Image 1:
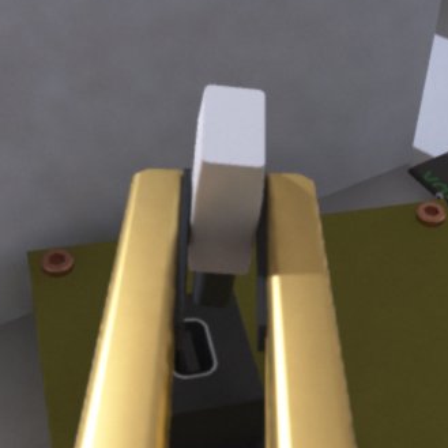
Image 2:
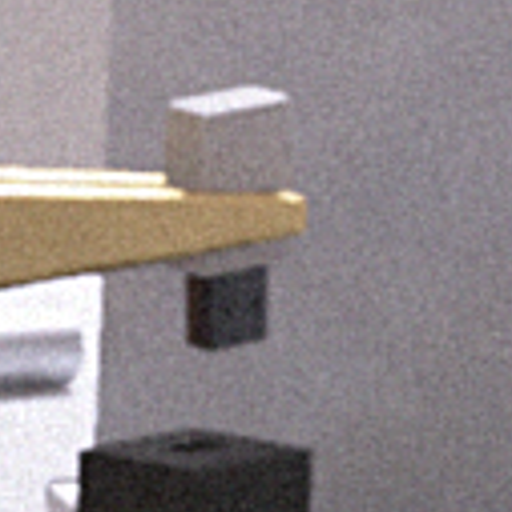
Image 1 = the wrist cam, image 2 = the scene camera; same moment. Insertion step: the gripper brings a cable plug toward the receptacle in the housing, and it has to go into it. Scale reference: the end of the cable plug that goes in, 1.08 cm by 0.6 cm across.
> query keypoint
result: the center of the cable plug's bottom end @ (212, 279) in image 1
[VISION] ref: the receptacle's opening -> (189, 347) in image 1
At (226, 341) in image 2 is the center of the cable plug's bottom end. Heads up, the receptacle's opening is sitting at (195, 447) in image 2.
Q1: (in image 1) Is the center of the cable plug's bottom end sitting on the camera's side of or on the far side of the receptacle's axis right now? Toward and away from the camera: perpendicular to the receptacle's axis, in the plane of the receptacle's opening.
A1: far side
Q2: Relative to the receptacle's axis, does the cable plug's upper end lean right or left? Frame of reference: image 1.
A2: right
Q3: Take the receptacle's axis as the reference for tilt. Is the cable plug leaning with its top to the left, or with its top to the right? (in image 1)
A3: Top to the right
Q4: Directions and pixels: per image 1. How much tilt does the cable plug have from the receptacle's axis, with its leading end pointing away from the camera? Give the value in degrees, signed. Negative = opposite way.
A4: 7
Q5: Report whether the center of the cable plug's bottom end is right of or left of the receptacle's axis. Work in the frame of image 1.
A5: right
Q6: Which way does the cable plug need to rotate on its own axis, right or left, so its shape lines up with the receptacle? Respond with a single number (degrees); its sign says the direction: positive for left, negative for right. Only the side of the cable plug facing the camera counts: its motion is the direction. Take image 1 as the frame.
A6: -13
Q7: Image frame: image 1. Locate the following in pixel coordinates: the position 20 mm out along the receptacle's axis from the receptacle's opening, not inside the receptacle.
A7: (188, 260)
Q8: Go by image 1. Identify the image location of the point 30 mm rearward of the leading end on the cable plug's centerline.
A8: (232, 138)
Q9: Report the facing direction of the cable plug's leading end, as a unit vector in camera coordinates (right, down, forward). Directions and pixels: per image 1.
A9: [-0.16, 0.59, 0.79]
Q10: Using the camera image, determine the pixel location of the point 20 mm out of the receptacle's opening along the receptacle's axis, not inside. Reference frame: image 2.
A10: (202, 299)
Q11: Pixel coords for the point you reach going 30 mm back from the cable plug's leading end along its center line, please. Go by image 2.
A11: (228, 119)
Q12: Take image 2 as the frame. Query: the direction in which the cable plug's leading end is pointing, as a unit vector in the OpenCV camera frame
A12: [0.06, 0.95, 0.31]
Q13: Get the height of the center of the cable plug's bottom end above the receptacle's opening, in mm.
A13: 14.8 mm
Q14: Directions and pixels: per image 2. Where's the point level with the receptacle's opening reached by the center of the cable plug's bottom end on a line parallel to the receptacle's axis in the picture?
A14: (220, 451)
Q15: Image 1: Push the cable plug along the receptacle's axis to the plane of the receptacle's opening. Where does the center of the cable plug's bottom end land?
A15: (211, 342)
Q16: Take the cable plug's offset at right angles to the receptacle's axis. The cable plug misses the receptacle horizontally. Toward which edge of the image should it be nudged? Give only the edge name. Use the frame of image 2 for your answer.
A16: left
